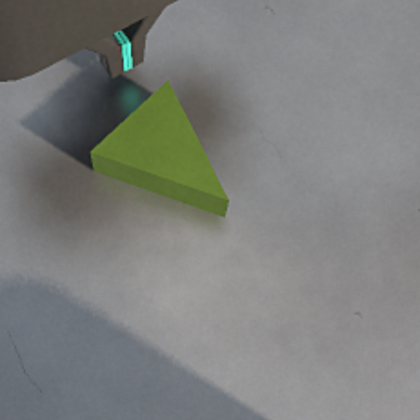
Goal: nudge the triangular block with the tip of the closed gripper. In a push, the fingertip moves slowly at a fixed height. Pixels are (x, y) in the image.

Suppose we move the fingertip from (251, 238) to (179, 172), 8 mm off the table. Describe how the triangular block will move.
It slides along with almost no turn.
